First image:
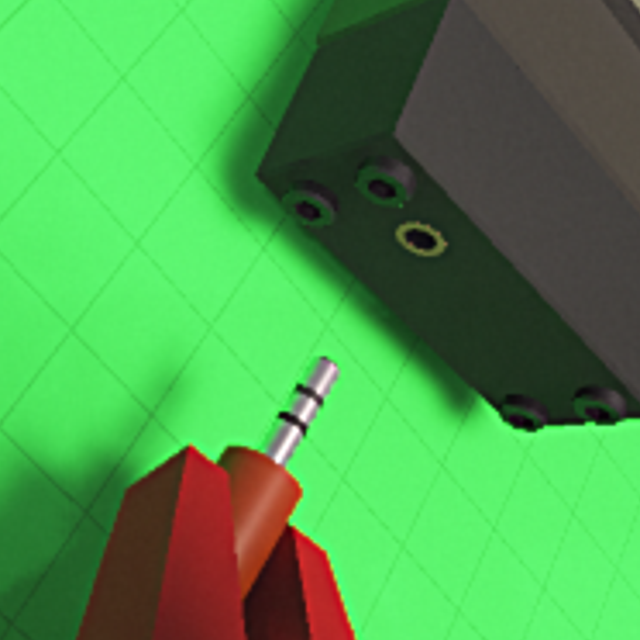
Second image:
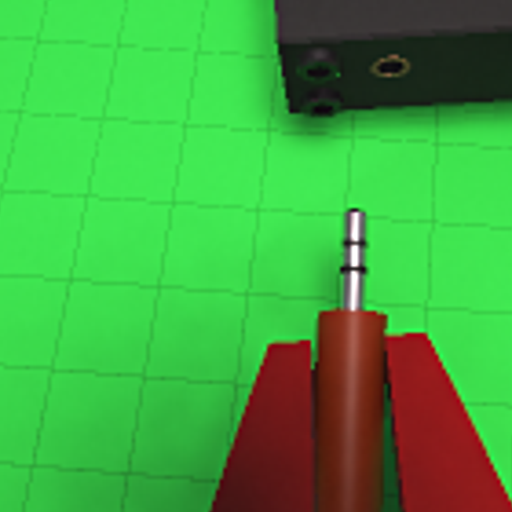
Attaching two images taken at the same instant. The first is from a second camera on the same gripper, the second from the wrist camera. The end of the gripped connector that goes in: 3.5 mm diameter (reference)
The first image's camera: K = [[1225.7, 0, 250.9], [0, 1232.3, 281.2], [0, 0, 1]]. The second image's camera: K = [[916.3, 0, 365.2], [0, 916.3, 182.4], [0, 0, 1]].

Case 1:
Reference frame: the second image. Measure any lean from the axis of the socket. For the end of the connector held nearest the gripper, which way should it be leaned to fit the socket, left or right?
right
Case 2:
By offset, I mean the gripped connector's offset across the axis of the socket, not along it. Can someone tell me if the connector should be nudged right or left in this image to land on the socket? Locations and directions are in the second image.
It should be nudged right.
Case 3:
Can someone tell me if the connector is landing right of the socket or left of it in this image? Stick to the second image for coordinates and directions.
It's landing left of it.
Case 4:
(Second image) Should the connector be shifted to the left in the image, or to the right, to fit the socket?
It should be shifted to the right.
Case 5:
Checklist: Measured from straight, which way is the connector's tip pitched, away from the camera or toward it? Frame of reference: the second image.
The tip is pitched 5° toward the camera.
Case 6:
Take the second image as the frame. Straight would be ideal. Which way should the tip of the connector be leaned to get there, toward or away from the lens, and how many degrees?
Away from the lens, 5°
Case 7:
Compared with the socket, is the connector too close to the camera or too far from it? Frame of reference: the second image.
Too close
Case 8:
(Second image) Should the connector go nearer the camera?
No
